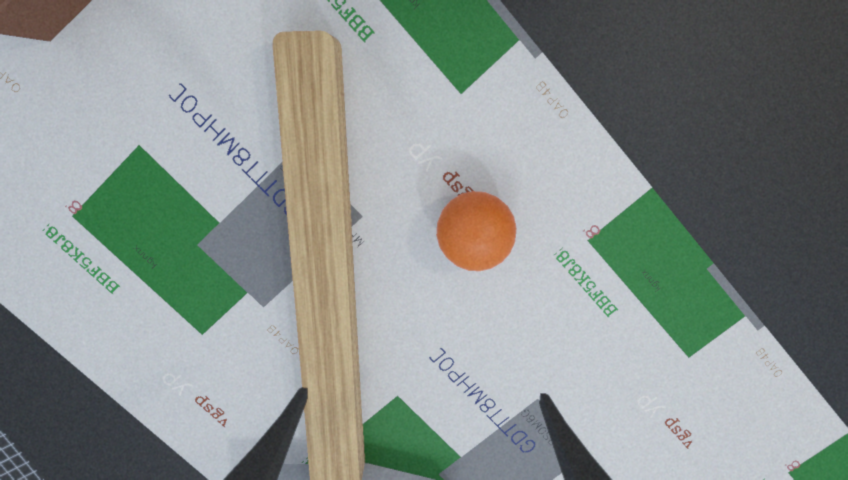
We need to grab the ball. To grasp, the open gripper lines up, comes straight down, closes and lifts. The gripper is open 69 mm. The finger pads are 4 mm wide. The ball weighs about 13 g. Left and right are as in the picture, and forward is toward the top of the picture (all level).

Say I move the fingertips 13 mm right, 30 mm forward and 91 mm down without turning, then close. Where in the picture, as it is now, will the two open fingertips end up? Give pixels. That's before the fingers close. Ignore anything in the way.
(378, 223) and (532, 226)

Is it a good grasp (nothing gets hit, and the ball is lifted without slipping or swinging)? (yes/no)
yes

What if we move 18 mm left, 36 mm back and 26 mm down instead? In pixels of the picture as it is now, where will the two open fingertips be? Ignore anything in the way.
(280, 443) and (470, 448)

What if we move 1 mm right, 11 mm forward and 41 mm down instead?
(332, 305) and (520, 310)
